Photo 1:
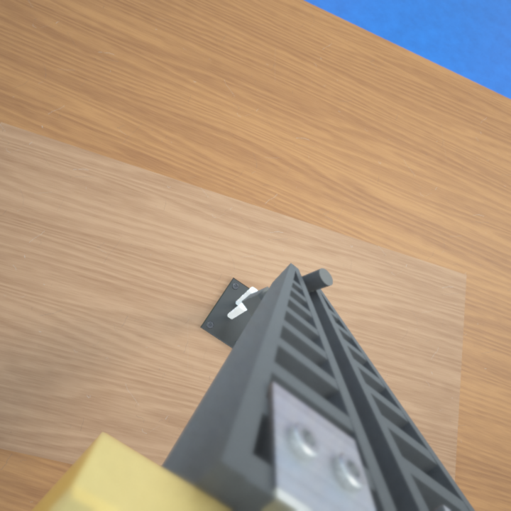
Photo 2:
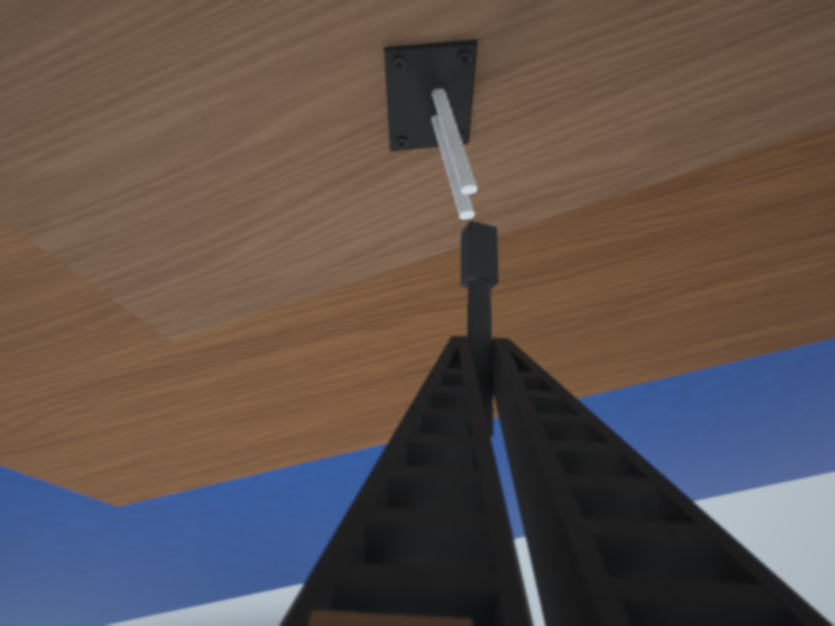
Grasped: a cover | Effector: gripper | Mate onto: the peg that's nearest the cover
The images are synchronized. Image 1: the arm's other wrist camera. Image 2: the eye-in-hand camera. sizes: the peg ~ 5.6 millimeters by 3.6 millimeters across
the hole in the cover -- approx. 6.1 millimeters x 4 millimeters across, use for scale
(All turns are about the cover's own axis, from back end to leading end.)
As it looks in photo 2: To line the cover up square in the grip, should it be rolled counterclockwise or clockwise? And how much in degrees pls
counterclockwise, 18°
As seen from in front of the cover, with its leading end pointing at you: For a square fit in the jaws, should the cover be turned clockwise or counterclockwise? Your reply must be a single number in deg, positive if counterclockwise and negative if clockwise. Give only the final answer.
-18
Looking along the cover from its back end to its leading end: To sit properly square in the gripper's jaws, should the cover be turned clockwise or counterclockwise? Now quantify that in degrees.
counterclockwise, 18°
